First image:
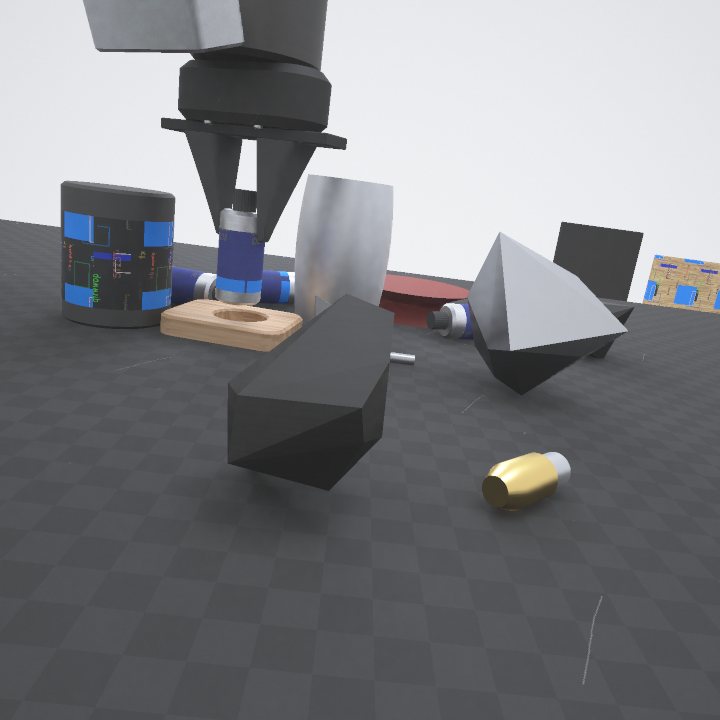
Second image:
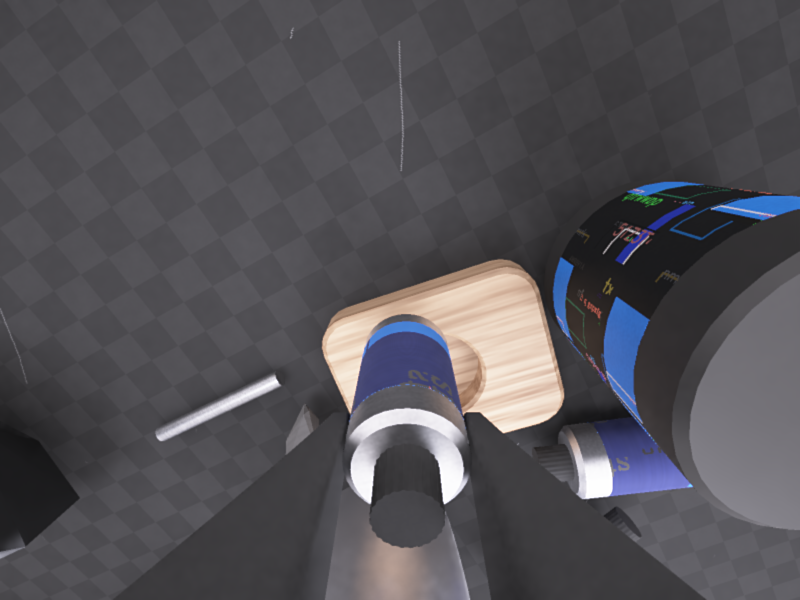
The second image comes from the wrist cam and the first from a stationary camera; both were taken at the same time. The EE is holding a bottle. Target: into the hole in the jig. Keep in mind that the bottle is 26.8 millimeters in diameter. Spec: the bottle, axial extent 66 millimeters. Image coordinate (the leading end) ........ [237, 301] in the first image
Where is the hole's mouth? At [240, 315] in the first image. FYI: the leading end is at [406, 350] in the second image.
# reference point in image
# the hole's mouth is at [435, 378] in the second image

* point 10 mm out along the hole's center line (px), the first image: [241, 299]
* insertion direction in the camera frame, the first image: [-0.13, 0.96, 0.27]
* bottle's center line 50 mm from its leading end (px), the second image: [406, 457]
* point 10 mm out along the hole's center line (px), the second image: [437, 393]
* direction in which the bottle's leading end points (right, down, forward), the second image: [0.01, -0.34, 0.94]
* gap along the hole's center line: 13 mm
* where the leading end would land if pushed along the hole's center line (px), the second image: [406, 333]
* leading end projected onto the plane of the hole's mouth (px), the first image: [236, 321]
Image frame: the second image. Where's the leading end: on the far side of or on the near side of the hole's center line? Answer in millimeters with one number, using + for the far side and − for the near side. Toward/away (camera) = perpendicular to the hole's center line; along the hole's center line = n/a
-18
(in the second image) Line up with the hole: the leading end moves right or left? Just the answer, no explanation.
right
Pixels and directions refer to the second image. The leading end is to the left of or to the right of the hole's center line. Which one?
left
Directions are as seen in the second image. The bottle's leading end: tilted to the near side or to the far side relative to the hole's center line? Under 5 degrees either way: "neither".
neither
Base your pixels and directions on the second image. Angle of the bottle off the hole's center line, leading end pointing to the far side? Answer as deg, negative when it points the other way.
0
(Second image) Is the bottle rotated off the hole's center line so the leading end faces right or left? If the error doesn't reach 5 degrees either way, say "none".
none
